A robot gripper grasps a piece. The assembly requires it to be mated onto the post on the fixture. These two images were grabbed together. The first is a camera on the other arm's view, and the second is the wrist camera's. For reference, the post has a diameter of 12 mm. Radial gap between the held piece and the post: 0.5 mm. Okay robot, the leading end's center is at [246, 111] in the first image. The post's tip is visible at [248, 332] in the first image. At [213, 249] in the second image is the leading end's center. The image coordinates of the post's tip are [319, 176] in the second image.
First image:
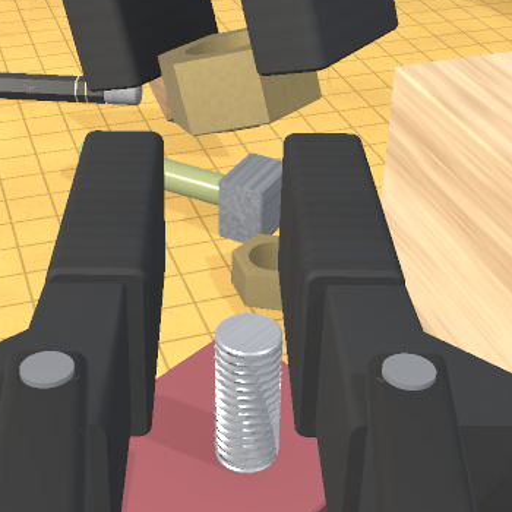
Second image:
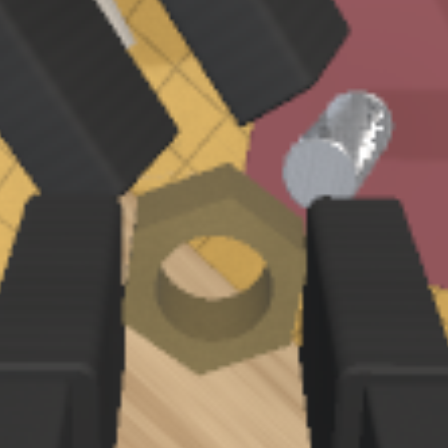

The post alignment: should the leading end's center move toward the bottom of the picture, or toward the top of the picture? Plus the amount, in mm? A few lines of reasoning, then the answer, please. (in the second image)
Leading end at [213, 249], post at [319, 176]
Gap along the axis ≈ 44.4 mm
Pushed straight on, it lands at [307, 140]
Its miss has a component of 34.3 px toward the top of the picture
Scale that way ≈ 6.51 px/mm
Offset = 34.3 / 6.51 = 5.3 mm
Final answer: down, 5.3 mm

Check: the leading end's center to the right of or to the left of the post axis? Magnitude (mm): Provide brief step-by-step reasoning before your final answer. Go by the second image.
Leading end at [213, 249], post at [319, 176]
Gap along the axis ≈ 44.4 mm
Pushed straight on, it lands at [307, 140]
Its miss has a component of 13.4 px to the left
Scale that way ≈ 6.56 px/mm
Offset = 13.4 / 6.56 = 2.0 mm
Final answer: left, 2.0 mm

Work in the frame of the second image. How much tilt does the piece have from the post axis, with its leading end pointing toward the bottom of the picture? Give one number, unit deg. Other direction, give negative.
-4

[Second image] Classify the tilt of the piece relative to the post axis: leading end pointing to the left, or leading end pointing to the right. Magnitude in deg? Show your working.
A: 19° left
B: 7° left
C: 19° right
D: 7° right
Leading end at [213, 249]
10 mm back along its center line: [214, 289]
If it were straight, that would be at [185, 282]
The difference has a component of 27.5 px to the right
At about 8.66 px/mm, that's 27.5 / 8.66 = 3.2 mm
Its back end leans asin(3.2 / 10) = 19° that way, so its leading end points to the left
Final answer: A

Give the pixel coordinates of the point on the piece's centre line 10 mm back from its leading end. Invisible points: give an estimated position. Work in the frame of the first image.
[230, 42]

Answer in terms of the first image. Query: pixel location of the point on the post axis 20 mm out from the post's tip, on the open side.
[250, 234]

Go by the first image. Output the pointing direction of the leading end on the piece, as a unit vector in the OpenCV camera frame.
[0.23, 0.92, 0.33]

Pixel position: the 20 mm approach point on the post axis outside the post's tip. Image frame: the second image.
[284, 222]

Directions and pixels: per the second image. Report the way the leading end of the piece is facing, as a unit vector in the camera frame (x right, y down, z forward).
[-0.02, -0.48, 0.88]

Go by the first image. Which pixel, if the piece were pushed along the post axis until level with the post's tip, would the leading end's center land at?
[242, 353]
